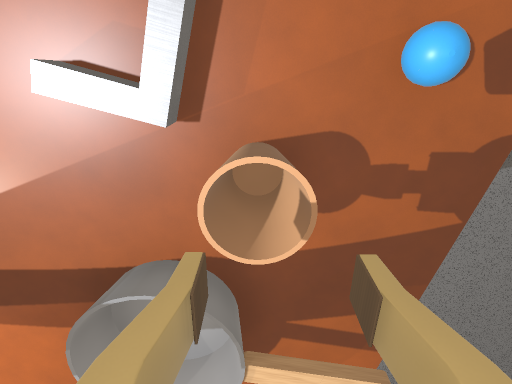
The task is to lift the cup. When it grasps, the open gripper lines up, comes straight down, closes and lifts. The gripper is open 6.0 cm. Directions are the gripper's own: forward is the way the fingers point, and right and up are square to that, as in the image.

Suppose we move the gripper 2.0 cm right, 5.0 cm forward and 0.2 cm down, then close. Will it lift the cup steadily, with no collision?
No.

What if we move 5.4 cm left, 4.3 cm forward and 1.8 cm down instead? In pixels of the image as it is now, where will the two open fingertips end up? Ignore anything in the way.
[126, 250] and [230, 252]

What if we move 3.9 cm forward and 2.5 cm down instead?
[220, 265] and [325, 267]
